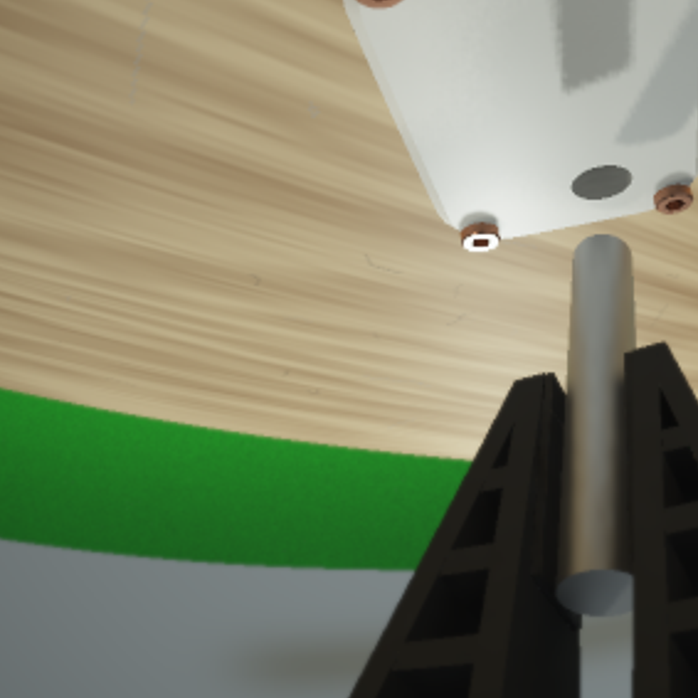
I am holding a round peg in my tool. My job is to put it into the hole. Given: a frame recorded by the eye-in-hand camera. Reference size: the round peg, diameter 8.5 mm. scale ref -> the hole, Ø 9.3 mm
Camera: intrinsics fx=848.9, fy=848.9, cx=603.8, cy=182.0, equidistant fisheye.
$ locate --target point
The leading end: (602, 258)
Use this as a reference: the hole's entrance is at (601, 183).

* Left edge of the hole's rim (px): (571, 189)
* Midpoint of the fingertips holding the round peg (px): (604, 393)
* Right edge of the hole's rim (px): (632, 176)
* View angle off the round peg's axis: 35 degrees
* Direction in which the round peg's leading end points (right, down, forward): [0.00, -0.49, 0.87]
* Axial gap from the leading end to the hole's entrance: 12.2 mm
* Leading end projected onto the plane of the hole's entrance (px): (587, 187)
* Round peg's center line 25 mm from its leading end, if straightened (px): (637, 424)
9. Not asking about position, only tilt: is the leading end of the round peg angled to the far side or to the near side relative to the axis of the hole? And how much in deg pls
29 degrees to the far side
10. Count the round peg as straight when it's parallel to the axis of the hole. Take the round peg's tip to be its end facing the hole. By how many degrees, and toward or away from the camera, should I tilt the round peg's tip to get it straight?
29 degrees, toward the camera.
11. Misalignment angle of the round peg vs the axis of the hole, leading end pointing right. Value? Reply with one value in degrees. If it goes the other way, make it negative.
6
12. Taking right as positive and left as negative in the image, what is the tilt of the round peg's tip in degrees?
6°
